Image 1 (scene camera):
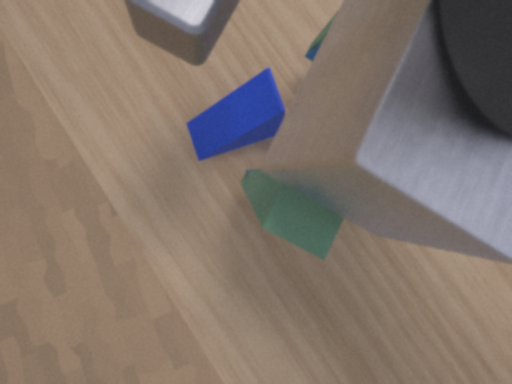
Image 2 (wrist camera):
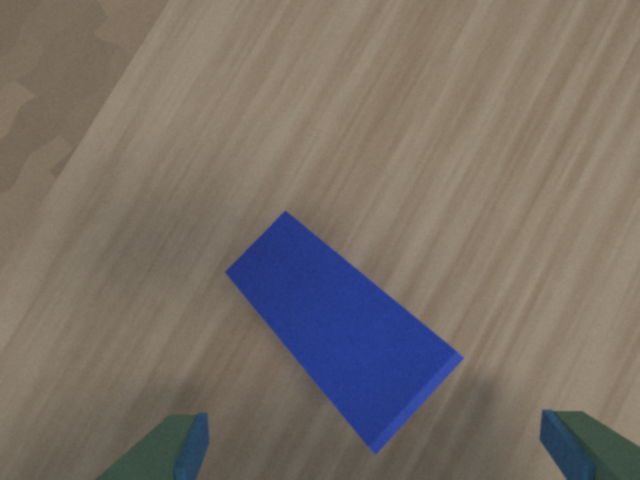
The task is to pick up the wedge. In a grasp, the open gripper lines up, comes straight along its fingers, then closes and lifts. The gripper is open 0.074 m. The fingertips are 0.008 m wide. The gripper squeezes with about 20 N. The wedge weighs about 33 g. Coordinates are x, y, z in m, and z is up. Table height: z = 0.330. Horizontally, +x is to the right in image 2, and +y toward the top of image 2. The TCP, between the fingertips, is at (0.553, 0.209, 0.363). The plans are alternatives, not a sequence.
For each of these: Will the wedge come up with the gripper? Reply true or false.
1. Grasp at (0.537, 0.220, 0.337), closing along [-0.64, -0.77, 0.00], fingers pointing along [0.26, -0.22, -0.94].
true
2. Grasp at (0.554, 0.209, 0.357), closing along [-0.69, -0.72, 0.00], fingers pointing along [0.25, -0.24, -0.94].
true
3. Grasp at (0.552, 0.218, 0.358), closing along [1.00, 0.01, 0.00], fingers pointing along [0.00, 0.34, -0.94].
false
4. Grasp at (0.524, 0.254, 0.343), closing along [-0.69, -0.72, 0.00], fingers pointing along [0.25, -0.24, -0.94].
false
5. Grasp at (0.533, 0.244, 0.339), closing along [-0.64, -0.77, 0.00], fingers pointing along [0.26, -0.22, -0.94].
true
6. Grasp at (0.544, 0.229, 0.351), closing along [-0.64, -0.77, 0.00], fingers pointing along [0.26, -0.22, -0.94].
true
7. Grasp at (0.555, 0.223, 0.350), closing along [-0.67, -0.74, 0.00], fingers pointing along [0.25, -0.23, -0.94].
true
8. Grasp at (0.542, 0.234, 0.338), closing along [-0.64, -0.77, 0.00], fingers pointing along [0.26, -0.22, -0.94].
true
